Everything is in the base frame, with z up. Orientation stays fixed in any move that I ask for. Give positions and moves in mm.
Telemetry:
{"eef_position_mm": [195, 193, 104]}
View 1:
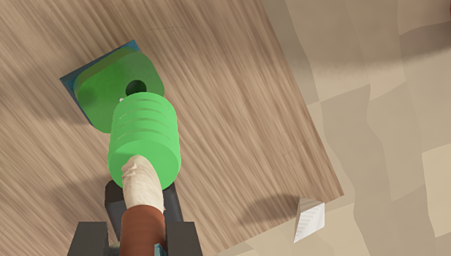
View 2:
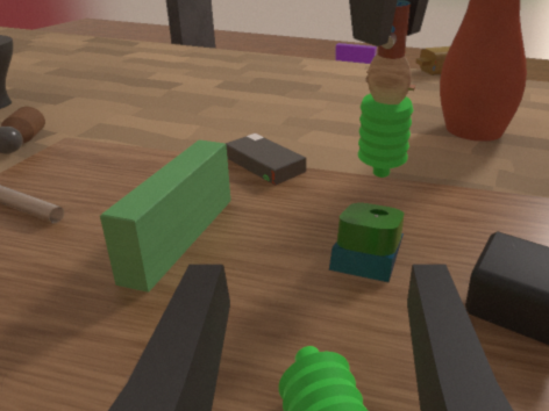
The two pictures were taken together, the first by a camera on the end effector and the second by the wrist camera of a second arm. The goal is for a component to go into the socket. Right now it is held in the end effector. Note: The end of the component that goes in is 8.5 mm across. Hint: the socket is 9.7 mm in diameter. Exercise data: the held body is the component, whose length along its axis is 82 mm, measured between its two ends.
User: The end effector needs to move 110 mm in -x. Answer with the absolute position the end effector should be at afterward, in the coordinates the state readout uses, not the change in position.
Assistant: [85, 193, 104]
